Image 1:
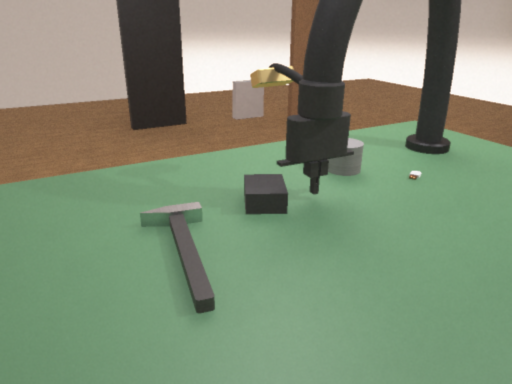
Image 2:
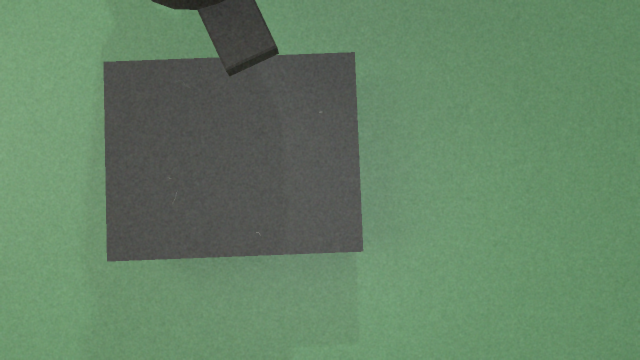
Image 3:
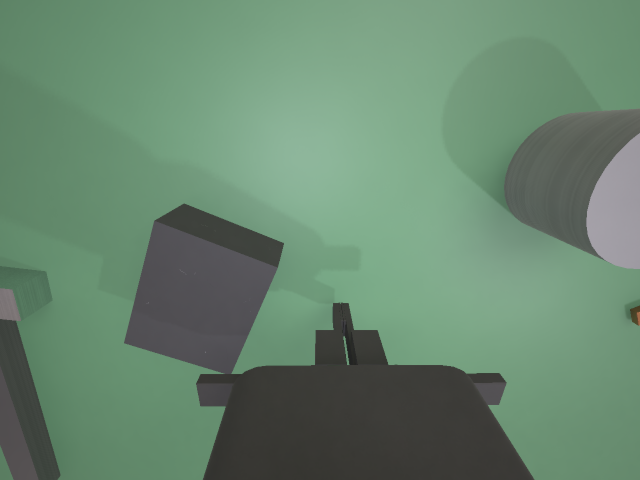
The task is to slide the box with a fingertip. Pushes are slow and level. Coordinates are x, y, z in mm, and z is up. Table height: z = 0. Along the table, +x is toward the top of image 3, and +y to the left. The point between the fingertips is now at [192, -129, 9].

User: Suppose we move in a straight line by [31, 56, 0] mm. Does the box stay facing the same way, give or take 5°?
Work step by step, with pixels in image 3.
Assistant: The push goes from [340, 309] to [245, 266].
In image 3, it goes mostly left.
The center of mass is at [207, 290]. Projected to the push's height, it's at [212, 284].
The push's line passes above the center of mass.
Pushing left, above the center of mass, turns it counterclockwise.
Answer: No.

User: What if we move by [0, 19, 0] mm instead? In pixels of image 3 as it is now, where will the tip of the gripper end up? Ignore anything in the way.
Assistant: [309, 310]

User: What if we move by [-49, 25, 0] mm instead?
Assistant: [302, 370]

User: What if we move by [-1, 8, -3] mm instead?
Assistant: [327, 307]

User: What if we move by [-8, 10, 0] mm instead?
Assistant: [324, 320]

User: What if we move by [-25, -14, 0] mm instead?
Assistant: [359, 341]

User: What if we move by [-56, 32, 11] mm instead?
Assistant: [291, 391]
